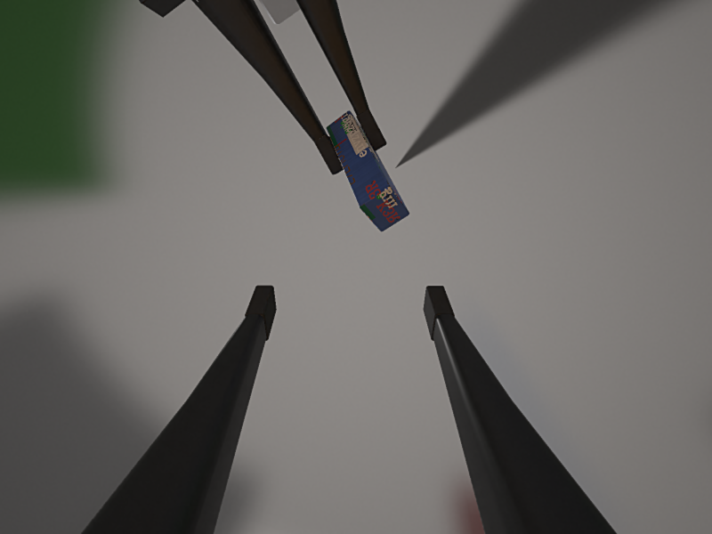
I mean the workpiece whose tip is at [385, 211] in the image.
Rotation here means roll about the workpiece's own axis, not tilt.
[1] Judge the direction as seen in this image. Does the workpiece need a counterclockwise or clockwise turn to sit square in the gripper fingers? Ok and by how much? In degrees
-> 5 deg clockwise
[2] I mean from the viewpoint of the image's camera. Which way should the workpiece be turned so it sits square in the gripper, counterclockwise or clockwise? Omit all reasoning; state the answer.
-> Clockwise
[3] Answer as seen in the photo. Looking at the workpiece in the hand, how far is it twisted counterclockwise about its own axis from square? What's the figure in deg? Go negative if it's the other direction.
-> 5
